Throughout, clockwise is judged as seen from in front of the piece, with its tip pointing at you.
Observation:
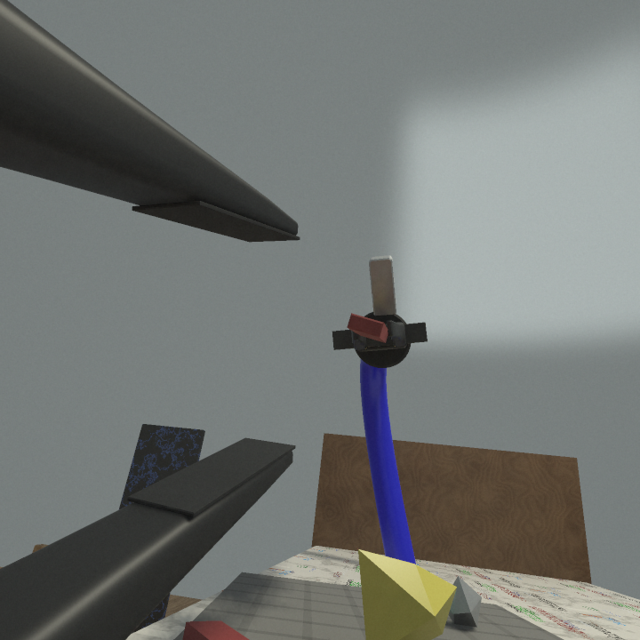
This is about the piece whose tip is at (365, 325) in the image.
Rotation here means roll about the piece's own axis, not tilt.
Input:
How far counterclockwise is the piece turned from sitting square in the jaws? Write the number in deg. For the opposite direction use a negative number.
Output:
-22
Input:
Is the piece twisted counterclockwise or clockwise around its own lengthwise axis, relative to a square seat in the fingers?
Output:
clockwise
